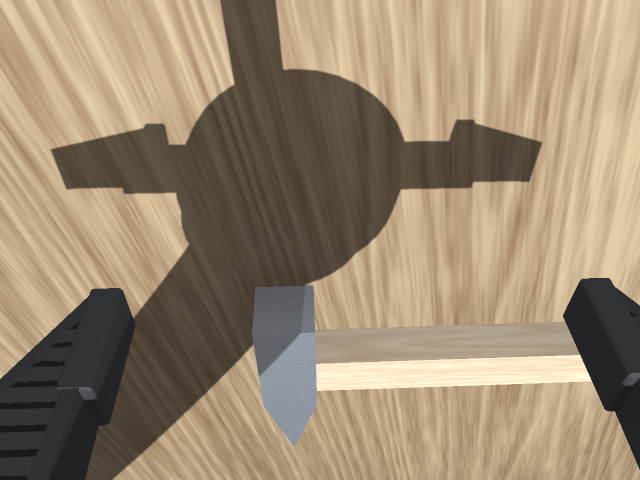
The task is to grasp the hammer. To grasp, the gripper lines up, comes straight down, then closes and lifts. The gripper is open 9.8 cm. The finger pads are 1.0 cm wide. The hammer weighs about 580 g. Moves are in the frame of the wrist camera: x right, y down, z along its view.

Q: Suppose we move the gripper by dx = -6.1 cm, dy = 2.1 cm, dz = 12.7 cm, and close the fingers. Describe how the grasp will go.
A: A finger hits the hammer on the way in.

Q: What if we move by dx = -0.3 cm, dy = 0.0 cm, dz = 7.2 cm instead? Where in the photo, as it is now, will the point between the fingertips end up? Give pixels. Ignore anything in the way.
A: [332, 277]

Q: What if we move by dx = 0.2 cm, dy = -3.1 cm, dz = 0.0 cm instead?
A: [360, 161]

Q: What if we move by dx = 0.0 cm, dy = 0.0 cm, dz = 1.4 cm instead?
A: [349, 295]
